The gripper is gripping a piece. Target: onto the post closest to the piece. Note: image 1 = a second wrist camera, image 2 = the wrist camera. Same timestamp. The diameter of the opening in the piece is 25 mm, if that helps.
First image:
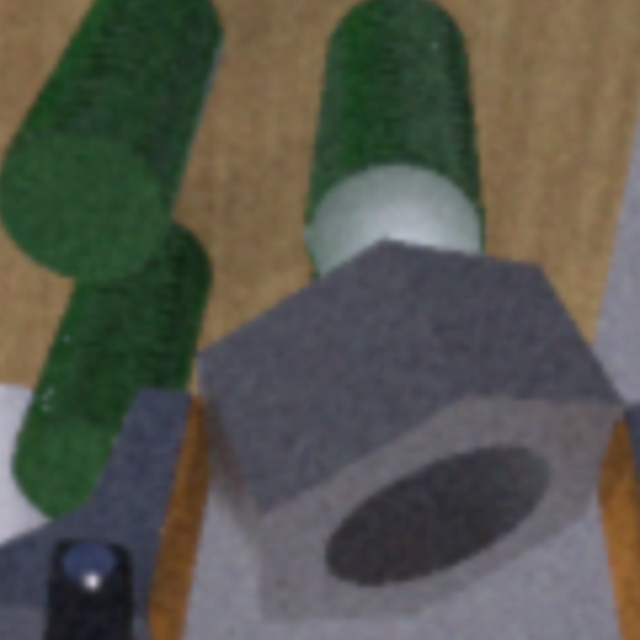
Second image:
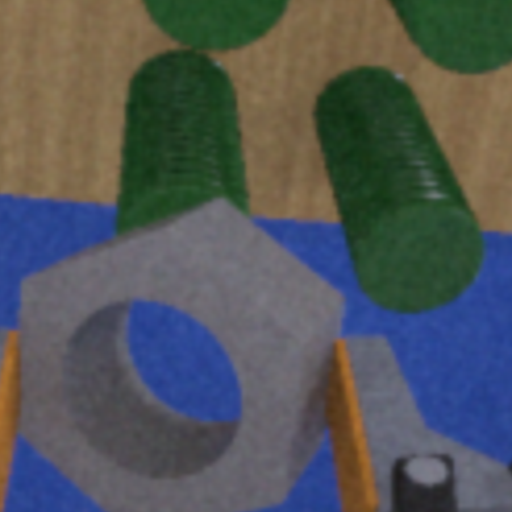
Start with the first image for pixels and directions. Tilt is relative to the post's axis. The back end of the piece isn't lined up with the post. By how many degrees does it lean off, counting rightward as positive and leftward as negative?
+23°
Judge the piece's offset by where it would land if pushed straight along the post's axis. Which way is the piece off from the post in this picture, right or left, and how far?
Left, 2.9 mm
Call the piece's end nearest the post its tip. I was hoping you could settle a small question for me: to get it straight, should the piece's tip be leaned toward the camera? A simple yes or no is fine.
No
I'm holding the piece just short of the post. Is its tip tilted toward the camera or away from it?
Toward the camera.
